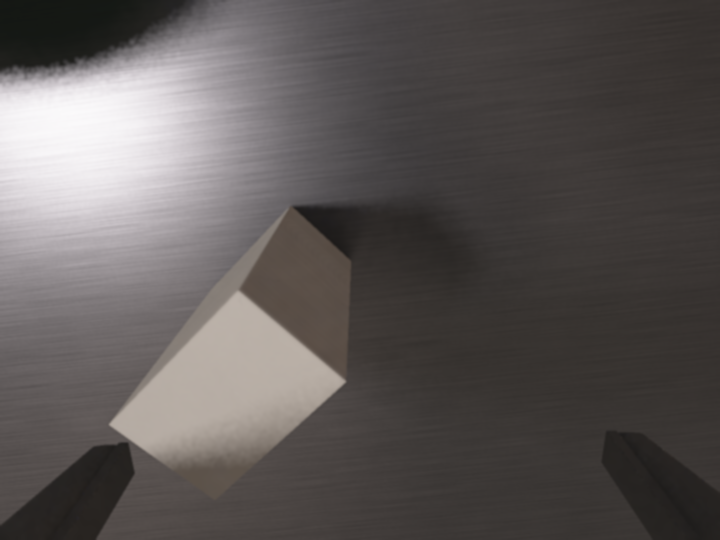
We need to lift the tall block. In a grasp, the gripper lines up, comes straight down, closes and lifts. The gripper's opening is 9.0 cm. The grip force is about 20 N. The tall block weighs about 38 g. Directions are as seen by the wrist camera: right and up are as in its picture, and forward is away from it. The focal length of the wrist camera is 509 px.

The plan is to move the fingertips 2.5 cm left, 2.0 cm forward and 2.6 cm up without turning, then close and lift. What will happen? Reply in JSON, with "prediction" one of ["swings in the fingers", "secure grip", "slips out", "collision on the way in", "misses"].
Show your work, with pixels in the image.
Open fingertips: (64, 312) and (453, 302)
Their height above the table: 2.1 cm
Way in: clear.
The fingers overlap it by 3.9 cm from their tips.
Width at the pads: 3.5 cm
Once gripped, the pads press on it about 10° from head-on.
Weight: about 38 g
Center of mass: (260, 322), 0.1 cm horizontally from the middle of where it's gripped
The pads can hold that.
Answer: {"prediction": "secure grip"}
